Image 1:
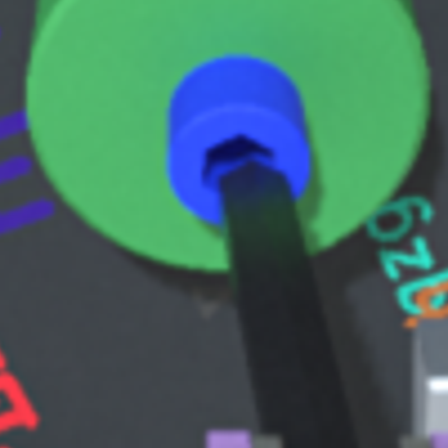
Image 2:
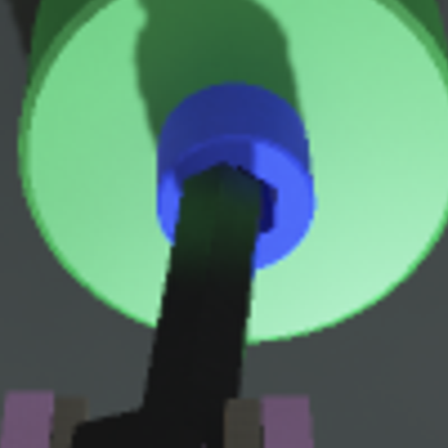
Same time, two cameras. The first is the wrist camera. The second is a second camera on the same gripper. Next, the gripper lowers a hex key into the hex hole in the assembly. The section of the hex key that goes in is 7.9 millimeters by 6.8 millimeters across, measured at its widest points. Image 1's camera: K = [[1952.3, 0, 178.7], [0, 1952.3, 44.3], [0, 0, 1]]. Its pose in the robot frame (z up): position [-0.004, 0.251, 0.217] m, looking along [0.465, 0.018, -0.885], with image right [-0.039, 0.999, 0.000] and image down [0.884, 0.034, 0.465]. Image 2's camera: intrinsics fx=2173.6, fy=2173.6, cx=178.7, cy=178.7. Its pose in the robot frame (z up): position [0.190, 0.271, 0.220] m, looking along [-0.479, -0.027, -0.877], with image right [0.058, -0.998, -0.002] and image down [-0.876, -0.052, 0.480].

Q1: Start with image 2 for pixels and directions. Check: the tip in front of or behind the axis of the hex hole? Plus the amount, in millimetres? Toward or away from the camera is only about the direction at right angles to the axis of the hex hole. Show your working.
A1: Image 2: tip at (222, 198), hex hole at (235, 206)
Image 1: tip at (251, 190), hex hole at (239, 168)
Let g be the gap along the axis, d the offset away from image 2's camera, and s the offset to the right in image 2
s ≈ -1.1 mm
In image 2 it looks -0.8 mm out along the axis: 0.49 g + 0.87 d + 0.01 s = -0.8
In image 1 it looks 2.2 mm out along the axis: 0.52 g - 0.85 d = 2.2
Solving: g = 1.4 mm, d = -1.7 mm
So: 1.7 mm in front

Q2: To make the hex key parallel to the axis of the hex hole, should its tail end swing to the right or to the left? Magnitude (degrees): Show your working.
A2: Tip at (222, 198)
30 mm back along its center line: (193, 392)
If it were straight, that would be at (229, 393)
The difference has a component of 35.2 px to the left
At about 13.34 px/mm, that's 35.2 / 13.34 = 2.6 mm
Its tail end leans asin(2.6 / 30) = 5° that way, so its tip points to the right
So: 5° right

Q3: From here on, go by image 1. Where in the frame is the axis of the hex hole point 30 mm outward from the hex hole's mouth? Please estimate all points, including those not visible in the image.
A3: (248, 353)

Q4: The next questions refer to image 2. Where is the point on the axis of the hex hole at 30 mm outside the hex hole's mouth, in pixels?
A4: (244, 401)

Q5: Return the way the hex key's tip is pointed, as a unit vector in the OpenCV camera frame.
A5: [0.09, -0.48, 0.87]

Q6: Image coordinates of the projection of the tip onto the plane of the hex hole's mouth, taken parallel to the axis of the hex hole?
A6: (222, 190)

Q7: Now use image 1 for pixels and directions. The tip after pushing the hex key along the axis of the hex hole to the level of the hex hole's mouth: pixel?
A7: (251, 182)

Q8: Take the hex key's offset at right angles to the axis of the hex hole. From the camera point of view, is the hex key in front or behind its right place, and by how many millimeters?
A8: Behind, 1.7 mm
